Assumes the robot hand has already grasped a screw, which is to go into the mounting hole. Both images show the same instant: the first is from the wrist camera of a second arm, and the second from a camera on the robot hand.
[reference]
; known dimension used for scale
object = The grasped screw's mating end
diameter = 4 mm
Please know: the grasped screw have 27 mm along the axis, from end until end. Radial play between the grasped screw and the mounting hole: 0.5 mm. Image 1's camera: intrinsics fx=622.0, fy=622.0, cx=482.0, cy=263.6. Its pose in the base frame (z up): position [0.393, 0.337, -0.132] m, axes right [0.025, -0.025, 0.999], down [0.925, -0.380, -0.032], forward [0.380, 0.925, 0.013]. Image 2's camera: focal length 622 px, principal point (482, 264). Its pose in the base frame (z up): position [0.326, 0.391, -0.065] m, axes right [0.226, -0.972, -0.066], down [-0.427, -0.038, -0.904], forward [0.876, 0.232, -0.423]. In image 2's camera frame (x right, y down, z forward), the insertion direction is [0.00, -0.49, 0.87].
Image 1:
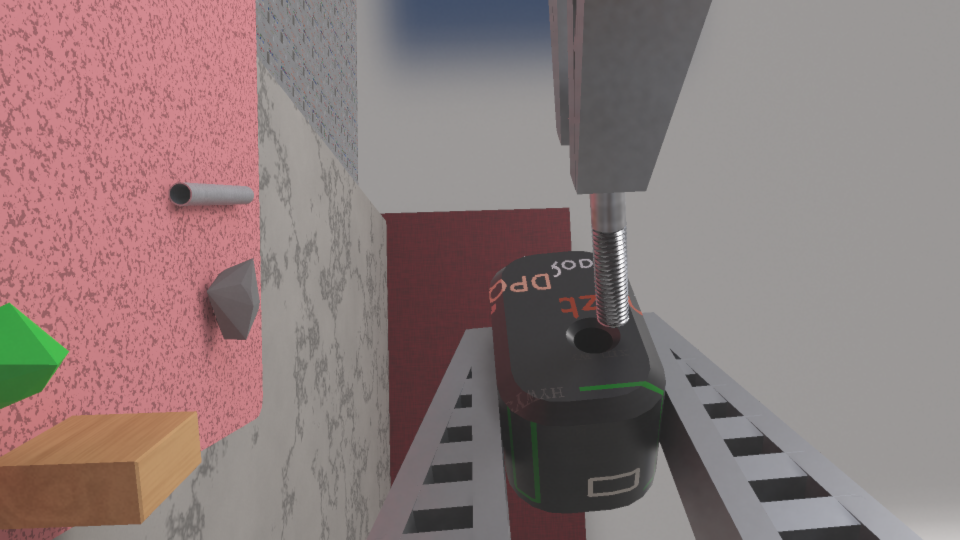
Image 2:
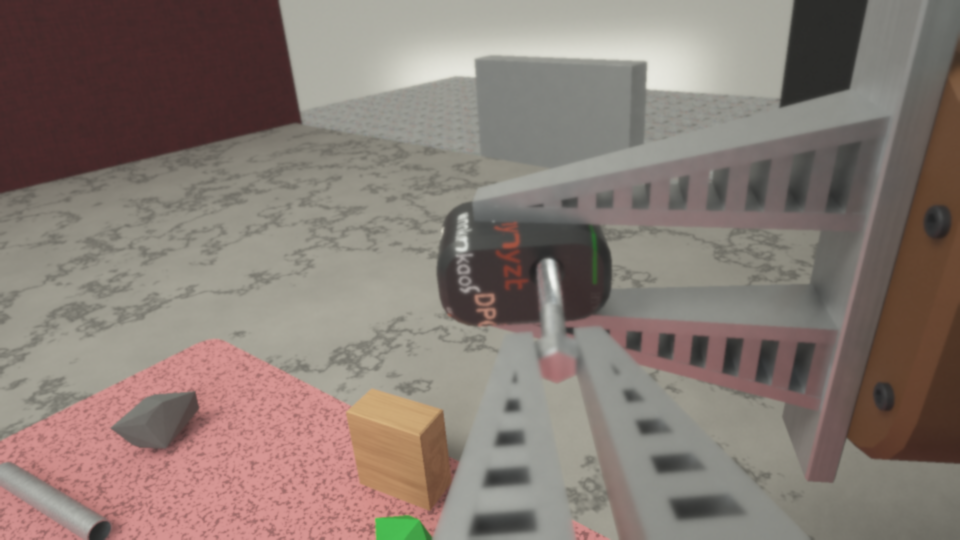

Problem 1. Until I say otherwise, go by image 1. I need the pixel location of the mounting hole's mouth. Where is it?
(593, 334)

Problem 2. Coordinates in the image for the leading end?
(612, 318)

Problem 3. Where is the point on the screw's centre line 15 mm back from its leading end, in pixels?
(608, 213)

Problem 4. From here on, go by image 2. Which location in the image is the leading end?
(547, 267)

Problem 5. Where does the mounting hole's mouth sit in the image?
(547, 272)

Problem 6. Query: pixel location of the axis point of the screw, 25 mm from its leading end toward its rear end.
(556, 357)

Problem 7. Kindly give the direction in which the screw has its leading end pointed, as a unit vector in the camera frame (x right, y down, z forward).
[0.04, -0.54, 0.84]

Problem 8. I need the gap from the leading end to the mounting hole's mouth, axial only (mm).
2 mm

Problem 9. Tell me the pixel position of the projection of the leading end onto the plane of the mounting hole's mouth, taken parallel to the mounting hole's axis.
(546, 261)

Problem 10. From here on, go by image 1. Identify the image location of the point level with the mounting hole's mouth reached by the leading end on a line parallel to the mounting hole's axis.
(612, 333)

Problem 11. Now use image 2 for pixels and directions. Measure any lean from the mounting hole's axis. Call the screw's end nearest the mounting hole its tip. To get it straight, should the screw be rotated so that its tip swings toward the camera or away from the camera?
Away from the camera

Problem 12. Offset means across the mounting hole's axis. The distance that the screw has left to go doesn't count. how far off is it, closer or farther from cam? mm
closer, 2 mm

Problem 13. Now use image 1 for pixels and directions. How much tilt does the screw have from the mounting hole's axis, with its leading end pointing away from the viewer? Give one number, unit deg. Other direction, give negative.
-1

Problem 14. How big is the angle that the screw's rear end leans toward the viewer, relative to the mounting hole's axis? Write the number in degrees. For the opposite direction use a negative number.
-1

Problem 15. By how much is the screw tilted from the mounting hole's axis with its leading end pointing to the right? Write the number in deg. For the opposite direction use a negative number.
4

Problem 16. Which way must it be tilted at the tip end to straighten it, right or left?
left
